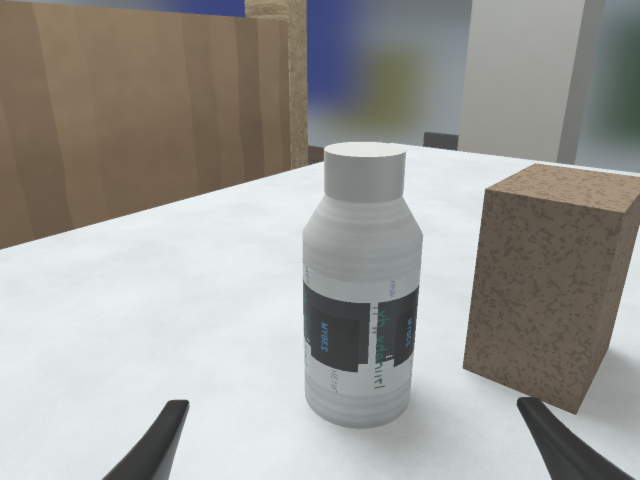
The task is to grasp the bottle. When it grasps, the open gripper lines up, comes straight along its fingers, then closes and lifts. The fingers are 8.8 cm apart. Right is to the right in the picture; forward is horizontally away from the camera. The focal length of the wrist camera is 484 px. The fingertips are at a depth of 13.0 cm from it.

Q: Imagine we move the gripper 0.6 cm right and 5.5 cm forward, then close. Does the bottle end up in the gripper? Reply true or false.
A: true

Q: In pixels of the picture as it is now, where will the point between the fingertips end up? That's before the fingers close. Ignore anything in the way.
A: (361, 303)

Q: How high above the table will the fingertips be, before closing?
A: 4.5 cm
